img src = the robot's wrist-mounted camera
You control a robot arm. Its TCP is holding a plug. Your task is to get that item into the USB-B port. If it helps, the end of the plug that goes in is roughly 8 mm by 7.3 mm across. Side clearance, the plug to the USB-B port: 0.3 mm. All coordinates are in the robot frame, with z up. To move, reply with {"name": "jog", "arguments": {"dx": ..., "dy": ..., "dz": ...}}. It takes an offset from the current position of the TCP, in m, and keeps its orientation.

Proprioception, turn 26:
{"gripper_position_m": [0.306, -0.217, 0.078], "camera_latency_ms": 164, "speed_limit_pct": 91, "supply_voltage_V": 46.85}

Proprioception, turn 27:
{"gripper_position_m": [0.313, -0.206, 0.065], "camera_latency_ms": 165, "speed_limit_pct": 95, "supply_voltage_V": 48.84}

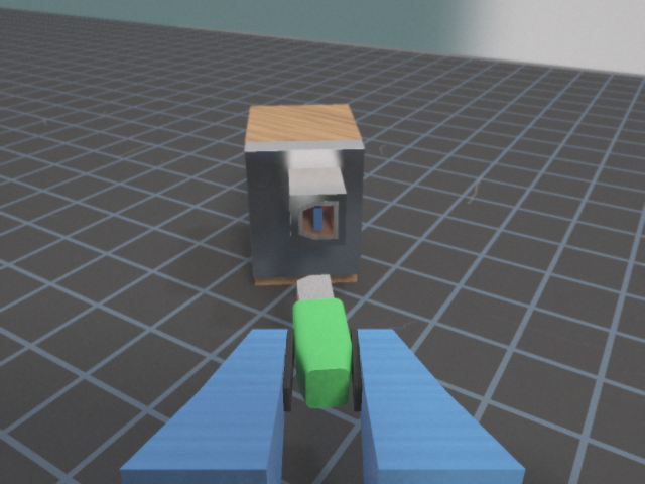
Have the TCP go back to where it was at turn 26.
{"name": "jog", "arguments": {"dx": -0.007, "dy": -0.011, "dz": 0.013}}
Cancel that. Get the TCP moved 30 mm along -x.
{"name": "jog", "arguments": {"dx": -0.030, "dy": 0.000, "dz": 0.000}}
